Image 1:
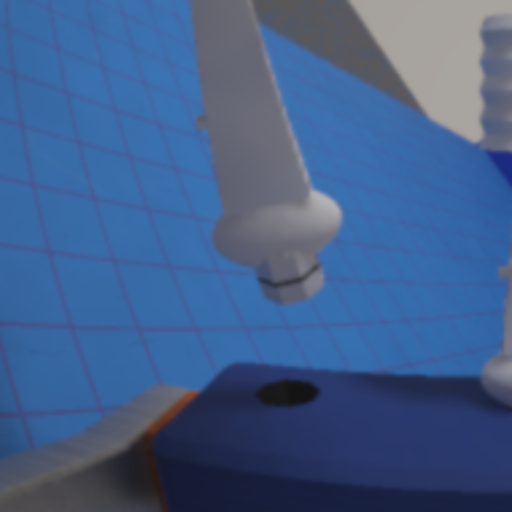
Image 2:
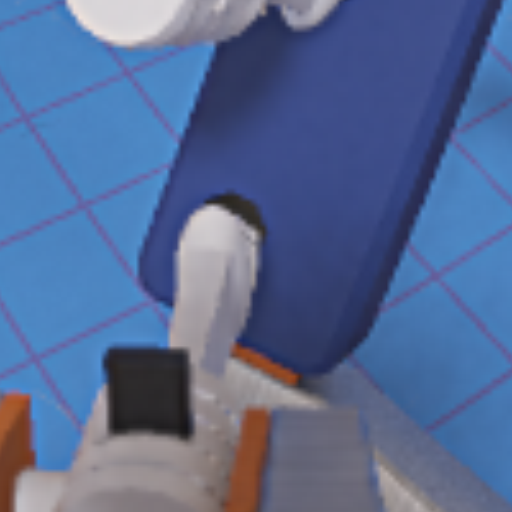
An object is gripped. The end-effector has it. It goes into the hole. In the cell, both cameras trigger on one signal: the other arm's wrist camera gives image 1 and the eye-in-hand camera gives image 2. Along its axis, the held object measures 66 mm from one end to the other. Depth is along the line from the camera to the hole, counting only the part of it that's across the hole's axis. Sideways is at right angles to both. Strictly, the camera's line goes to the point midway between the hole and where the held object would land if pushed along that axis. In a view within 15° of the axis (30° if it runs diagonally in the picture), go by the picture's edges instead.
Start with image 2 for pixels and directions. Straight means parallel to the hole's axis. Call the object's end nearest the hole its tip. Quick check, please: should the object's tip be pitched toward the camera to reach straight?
Yes

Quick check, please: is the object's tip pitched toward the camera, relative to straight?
No

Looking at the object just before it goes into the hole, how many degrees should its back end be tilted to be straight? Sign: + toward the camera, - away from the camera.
-10°

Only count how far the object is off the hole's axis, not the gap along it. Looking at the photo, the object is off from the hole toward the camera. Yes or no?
Yes

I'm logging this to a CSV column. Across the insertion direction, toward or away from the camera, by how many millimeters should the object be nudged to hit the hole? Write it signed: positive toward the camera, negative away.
-8.1

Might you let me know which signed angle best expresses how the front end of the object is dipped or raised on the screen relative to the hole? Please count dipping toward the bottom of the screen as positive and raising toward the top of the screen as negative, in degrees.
-19°

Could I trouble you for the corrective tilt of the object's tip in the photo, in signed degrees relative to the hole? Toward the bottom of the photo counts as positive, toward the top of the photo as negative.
+19°

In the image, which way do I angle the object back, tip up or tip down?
Tip down
